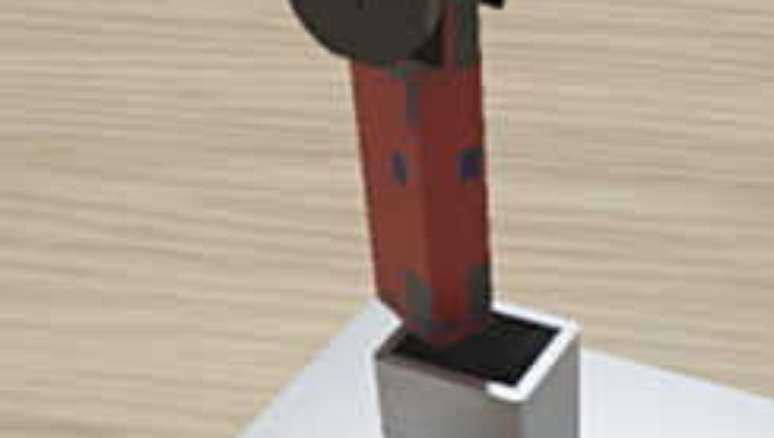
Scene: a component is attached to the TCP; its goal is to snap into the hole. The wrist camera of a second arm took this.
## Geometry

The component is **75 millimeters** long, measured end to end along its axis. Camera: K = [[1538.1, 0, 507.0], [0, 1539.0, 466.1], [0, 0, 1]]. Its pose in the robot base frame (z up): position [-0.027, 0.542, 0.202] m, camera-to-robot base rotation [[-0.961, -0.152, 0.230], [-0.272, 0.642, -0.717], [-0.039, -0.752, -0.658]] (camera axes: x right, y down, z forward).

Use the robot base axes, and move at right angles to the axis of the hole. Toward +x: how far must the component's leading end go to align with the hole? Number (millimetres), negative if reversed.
-9.1
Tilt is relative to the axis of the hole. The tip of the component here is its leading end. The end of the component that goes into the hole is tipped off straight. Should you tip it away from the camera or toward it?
toward
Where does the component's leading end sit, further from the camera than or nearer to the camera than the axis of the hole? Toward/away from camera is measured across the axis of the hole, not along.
Further
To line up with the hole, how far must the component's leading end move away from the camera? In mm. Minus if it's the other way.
-7.5
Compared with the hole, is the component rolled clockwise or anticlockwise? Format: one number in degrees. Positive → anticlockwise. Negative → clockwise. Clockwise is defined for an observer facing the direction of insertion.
-26
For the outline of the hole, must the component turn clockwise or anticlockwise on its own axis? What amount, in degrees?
26° anticlockwise
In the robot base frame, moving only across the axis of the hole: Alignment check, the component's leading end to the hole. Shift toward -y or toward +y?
+y
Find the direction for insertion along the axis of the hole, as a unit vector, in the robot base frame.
[0.00, 0.00, -1.00]
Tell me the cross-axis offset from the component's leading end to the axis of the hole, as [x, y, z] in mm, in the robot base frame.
[-9.1, 4.7, 0.0]
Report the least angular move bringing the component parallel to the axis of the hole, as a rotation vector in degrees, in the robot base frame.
[4, 2, 0]
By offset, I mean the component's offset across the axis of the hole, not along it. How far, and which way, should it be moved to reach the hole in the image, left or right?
6.9 mm right
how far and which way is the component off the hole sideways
6.9 mm left
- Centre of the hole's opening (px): (476, 340)
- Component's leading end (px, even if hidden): (435, 313)
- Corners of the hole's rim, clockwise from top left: (441, 295), (564, 328), (515, 390), (387, 353)
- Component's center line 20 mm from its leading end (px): (427, 221)
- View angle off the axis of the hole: 54°
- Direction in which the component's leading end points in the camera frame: [0.03, 0.70, 0.72]
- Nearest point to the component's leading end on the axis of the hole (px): (476, 335)
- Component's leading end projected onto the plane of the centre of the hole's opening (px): (435, 318)
